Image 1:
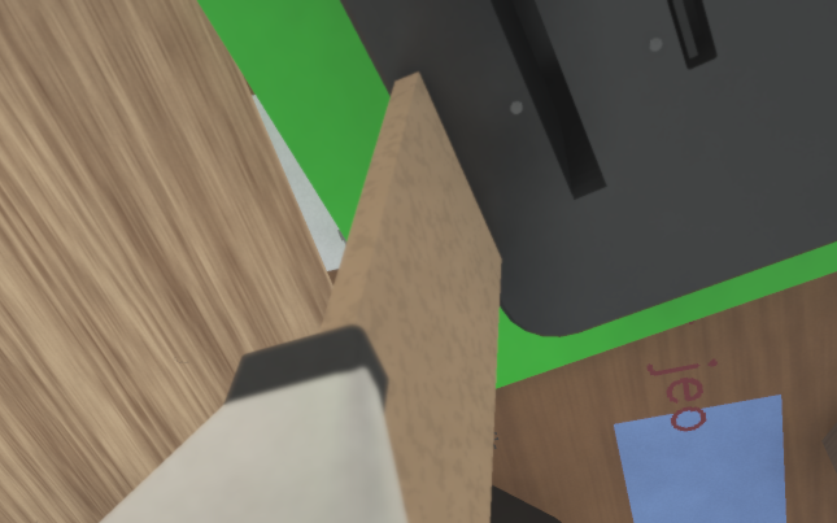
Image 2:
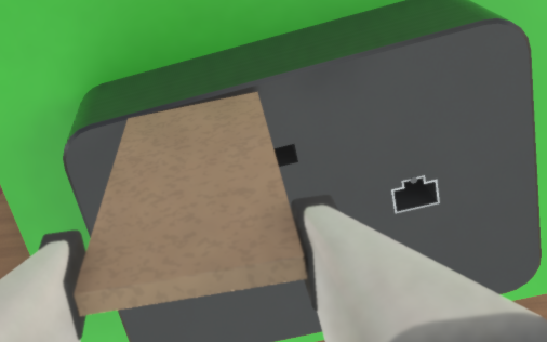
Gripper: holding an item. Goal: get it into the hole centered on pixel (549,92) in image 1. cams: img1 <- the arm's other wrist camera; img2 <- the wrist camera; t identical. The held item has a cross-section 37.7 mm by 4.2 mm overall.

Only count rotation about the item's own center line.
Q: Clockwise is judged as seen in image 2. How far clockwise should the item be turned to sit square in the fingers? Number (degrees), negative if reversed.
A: 3
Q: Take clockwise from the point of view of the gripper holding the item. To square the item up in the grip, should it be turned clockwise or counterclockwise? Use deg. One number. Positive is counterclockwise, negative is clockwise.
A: -3
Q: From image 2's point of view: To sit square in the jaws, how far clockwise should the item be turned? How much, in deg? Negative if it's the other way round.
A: 3
